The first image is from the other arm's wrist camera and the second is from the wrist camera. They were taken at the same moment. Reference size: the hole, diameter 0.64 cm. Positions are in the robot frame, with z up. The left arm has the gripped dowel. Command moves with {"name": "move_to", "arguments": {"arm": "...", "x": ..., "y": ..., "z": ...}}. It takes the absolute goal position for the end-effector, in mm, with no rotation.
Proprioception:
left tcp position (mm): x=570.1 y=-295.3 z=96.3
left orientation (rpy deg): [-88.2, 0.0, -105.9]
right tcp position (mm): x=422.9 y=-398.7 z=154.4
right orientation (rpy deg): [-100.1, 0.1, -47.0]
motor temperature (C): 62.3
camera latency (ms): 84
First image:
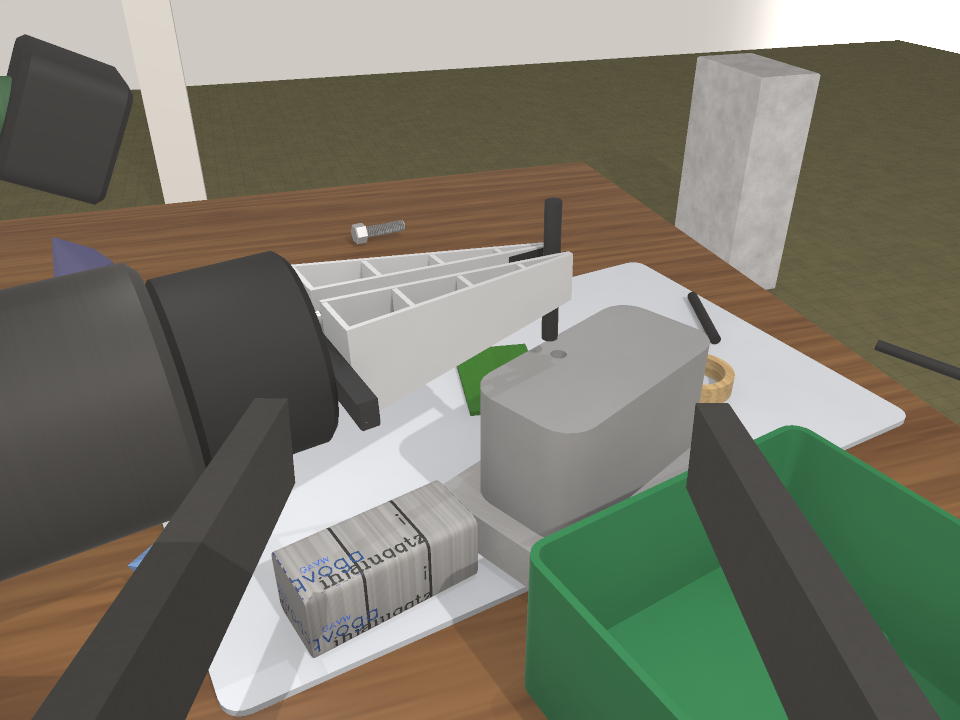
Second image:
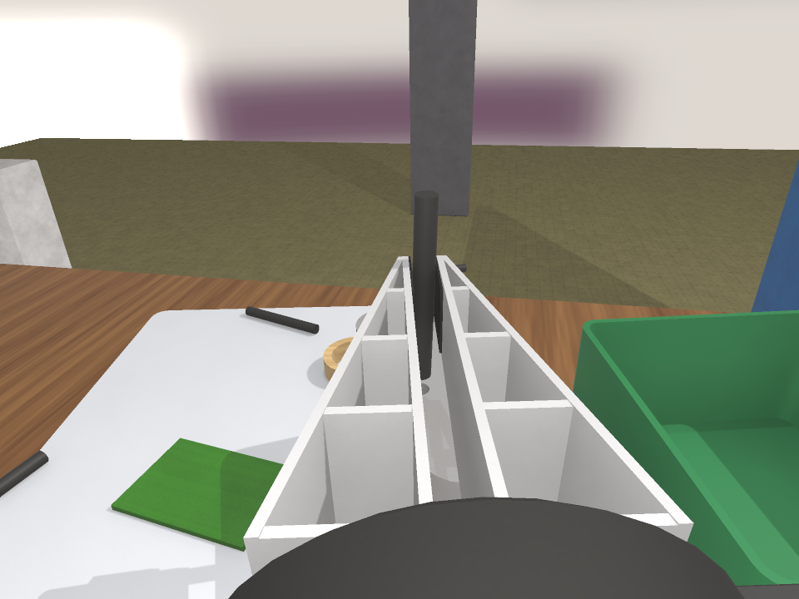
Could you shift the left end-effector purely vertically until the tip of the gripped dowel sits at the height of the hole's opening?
{"name": "move_to", "arguments": {"arm": "left", "x": 570.1, "y": -295.3, "z": 87.3}}
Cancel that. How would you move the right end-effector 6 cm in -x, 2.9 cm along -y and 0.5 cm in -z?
{"name": "move_to", "arguments": {"arm": "right", "x": 362.9, "y": -427.7, "z": 149.4}}
